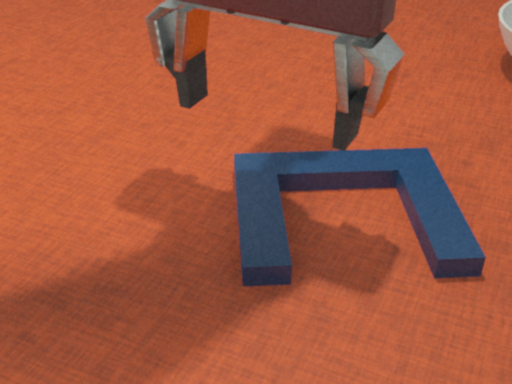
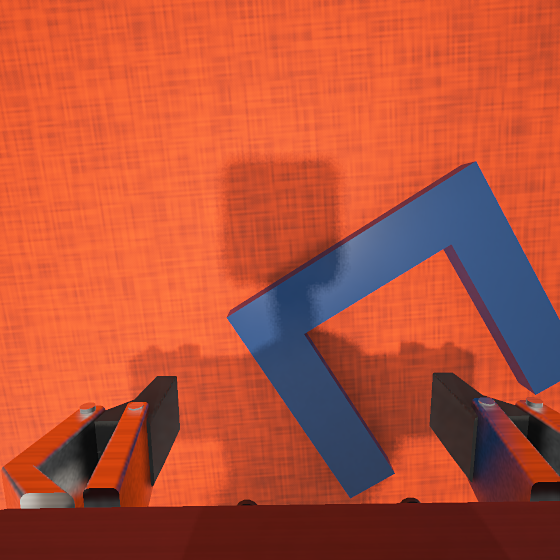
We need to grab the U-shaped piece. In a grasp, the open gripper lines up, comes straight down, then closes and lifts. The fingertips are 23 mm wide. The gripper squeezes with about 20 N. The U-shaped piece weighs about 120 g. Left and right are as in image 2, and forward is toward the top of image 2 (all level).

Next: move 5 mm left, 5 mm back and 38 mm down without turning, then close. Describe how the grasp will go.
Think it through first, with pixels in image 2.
Open fingertips: (188, 375) and (390, 372)
Their height above the table: 24 mm
Way in: clear.
Between the pads: nothing. They close 9 mm short of it.
Answer: The fingers miss it, and close on air.

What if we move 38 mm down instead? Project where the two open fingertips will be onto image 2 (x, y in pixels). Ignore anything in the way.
(197, 365) and (400, 362)

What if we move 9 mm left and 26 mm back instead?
(160, 463) and (405, 460)

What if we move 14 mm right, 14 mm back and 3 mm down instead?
(215, 433) and (459, 429)

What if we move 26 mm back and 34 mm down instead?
(198, 418) and (401, 415)
